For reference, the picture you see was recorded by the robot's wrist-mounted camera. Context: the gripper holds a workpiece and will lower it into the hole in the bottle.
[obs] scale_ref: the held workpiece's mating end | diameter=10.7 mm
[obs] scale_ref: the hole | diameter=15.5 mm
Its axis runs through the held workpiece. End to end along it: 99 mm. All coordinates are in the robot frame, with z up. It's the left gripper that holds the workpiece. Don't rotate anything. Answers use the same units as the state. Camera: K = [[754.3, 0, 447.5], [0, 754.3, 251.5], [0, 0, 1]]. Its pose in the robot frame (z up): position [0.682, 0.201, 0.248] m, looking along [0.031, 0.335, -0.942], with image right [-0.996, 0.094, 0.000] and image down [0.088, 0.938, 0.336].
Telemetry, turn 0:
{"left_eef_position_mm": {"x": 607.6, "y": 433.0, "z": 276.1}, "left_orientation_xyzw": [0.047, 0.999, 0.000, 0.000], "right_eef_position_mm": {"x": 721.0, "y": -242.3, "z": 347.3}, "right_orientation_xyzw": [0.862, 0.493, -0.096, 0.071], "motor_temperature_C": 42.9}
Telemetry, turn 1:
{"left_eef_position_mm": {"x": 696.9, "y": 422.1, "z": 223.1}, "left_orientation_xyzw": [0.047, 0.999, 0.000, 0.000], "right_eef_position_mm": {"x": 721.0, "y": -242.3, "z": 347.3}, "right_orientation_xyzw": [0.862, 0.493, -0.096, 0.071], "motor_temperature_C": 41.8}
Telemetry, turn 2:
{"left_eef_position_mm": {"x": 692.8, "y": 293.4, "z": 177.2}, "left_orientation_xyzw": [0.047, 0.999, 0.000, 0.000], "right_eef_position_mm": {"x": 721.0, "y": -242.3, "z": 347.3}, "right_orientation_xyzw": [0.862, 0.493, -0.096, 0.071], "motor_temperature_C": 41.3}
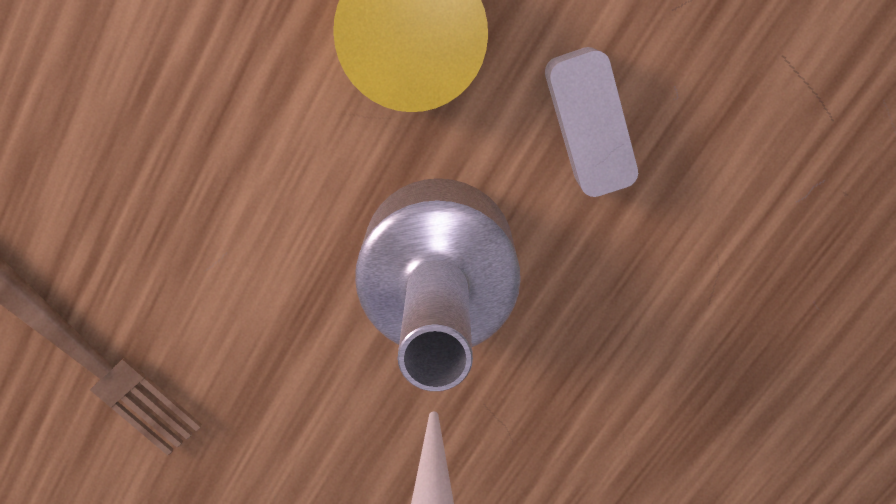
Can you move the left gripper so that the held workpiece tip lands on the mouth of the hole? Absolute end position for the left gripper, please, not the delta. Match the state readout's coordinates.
{"x": 692.2, "y": 288.1, "z": 159.9}
